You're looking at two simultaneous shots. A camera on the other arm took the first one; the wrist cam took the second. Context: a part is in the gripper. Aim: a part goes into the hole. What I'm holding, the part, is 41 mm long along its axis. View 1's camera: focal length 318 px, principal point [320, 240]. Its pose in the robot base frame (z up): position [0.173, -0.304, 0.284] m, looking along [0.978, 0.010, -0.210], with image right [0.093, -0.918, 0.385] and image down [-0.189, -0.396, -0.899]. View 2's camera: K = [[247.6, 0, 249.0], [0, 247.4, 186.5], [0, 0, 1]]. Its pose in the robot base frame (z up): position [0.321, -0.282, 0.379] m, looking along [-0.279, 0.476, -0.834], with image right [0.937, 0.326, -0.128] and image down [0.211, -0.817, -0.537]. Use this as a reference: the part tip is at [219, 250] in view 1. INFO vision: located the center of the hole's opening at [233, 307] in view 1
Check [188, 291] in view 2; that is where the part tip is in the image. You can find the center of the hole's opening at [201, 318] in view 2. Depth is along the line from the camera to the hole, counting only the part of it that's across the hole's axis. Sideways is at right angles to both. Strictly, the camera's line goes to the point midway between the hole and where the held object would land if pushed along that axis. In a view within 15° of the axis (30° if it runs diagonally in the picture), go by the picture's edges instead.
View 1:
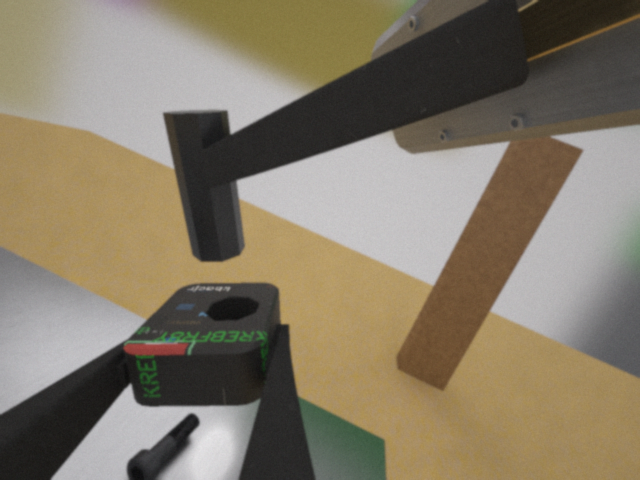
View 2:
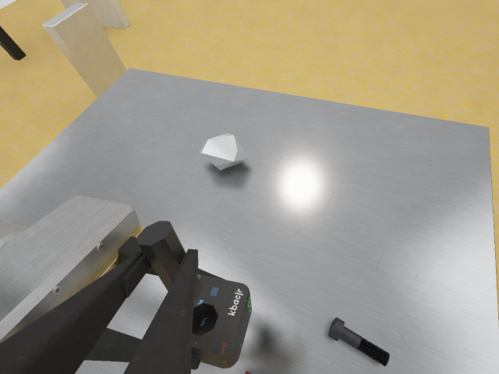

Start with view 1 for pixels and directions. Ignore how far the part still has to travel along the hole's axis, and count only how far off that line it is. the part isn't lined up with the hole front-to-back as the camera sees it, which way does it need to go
back, away from the camera
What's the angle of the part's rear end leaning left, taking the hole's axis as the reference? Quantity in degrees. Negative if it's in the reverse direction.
3
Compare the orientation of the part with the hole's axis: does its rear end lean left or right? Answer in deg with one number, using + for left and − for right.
3
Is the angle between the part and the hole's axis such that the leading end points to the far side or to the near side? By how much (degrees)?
far side, 9°
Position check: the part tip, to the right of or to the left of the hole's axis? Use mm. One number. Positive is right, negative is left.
-2.5
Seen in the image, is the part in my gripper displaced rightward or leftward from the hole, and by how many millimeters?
Leftward, 2.5 mm
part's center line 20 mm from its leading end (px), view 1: [209, 189]
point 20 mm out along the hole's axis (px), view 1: [227, 252]
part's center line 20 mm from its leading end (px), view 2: [173, 264]
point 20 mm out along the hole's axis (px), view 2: [194, 297]
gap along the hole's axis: 21.9 mm
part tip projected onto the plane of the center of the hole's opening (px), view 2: [196, 314]
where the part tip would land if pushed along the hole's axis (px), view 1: [225, 312]
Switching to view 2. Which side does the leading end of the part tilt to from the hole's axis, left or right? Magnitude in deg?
right, 7°
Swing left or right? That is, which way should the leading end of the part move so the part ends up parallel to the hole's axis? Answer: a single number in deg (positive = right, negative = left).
-7
